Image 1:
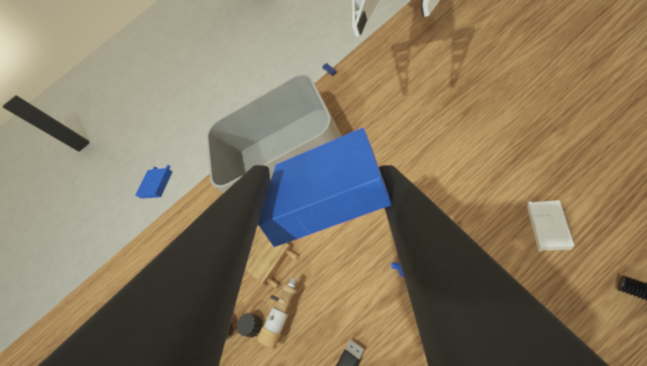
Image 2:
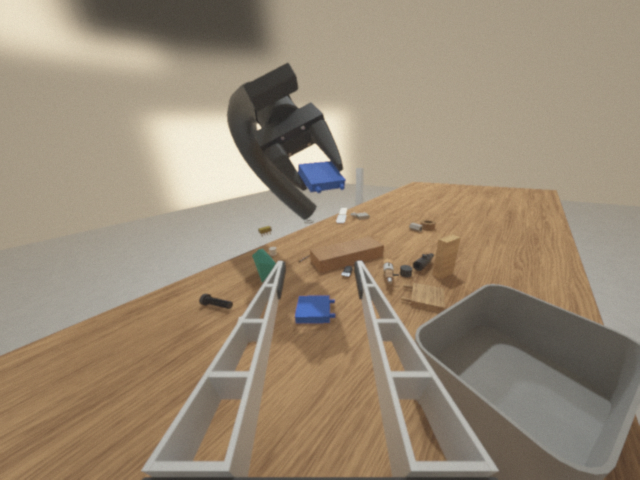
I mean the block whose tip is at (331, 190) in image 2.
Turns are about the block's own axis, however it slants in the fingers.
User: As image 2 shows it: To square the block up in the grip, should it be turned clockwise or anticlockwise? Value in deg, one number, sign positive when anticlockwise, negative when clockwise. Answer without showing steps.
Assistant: +24
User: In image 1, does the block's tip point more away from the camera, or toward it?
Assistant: Away
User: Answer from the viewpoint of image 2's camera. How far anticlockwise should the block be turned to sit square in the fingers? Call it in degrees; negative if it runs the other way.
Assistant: +24
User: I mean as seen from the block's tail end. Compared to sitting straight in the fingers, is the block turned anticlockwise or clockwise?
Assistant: Anticlockwise
